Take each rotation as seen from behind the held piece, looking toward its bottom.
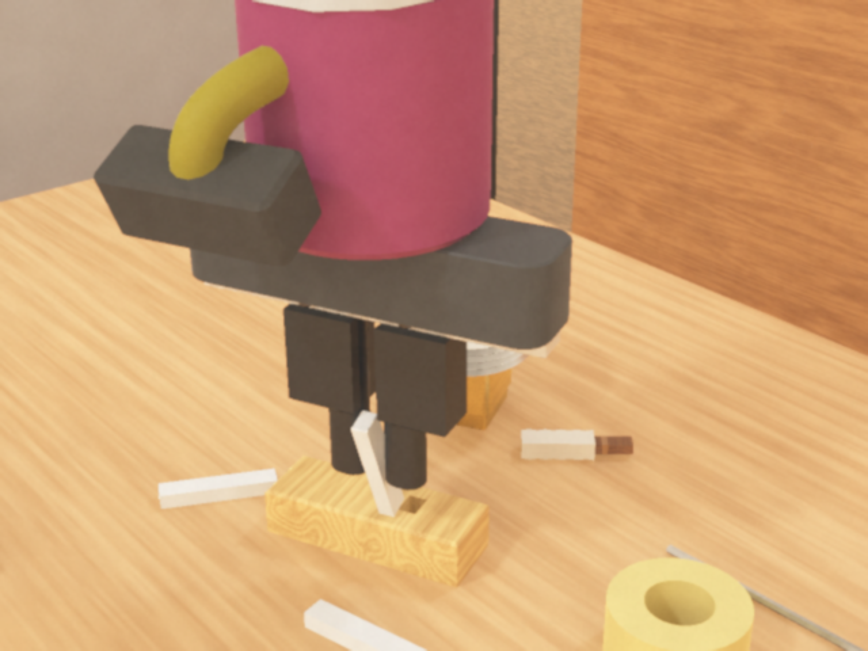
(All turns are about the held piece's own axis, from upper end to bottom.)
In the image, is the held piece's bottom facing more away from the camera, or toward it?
Away

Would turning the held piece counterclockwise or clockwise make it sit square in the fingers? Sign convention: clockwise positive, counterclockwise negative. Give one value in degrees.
0
